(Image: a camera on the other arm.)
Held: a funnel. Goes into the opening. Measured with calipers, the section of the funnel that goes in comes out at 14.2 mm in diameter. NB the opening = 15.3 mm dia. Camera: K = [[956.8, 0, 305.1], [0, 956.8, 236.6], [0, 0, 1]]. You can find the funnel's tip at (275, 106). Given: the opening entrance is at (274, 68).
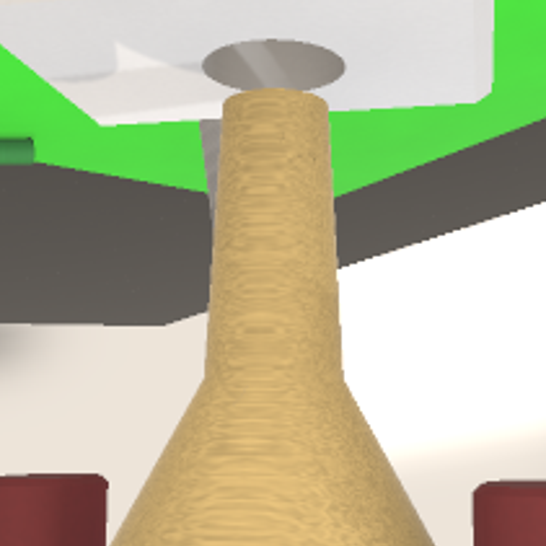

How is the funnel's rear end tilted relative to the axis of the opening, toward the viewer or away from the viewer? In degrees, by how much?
0 degrees
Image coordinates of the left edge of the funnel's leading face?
(222, 106)
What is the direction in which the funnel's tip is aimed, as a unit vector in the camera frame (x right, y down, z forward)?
[0.00, -0.98, 0.20]
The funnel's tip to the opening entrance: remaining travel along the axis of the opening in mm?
3.7 mm
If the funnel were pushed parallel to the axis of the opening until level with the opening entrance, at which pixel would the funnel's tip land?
(275, 74)
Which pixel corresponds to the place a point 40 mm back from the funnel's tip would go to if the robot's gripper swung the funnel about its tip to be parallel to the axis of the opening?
(273, 489)
